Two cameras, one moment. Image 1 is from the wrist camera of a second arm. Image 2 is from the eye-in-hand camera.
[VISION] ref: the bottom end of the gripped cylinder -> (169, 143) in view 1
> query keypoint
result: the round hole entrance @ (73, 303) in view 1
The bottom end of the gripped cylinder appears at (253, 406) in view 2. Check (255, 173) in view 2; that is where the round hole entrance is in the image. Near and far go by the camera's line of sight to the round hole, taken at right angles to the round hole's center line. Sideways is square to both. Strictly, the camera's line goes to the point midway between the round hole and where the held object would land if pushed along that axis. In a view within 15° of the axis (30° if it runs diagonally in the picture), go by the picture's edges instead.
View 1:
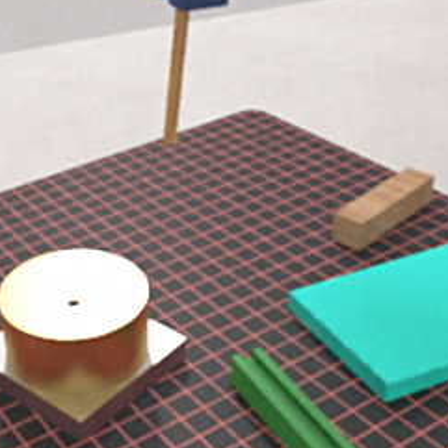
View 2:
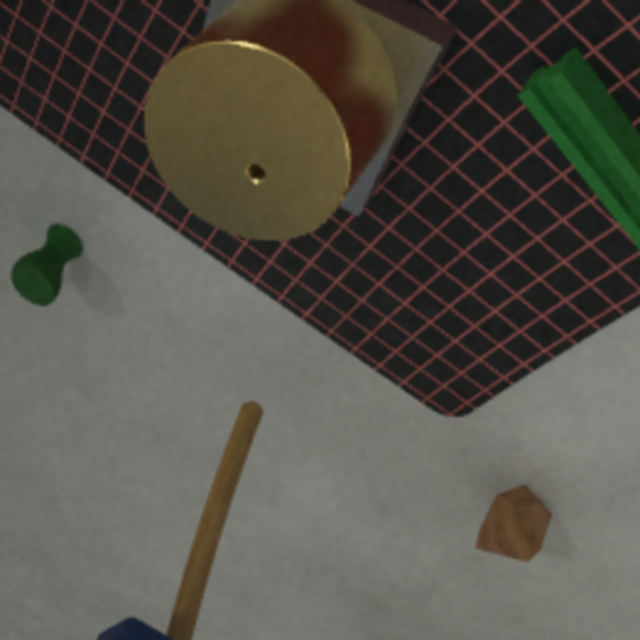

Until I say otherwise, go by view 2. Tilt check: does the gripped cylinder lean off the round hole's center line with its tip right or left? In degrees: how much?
left, 5.0°
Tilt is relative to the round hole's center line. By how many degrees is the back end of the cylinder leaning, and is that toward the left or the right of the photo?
5.0°, toward the right.
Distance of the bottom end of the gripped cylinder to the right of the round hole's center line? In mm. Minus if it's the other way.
26.3
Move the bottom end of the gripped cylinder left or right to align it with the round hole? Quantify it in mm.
left, 26.3 mm
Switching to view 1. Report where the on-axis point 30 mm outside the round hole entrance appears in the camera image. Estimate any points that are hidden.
(67, 233)
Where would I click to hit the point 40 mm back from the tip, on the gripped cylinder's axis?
(181, 19)
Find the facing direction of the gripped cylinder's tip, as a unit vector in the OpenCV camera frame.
[-0.02, 0.82, 0.56]
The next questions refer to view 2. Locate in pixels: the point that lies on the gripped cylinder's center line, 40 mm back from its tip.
(183, 620)
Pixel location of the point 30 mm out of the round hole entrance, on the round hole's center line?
(189, 261)
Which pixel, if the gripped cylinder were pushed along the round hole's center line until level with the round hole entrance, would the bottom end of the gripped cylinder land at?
(392, 174)
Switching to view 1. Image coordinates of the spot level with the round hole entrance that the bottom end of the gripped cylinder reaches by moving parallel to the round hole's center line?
(171, 312)
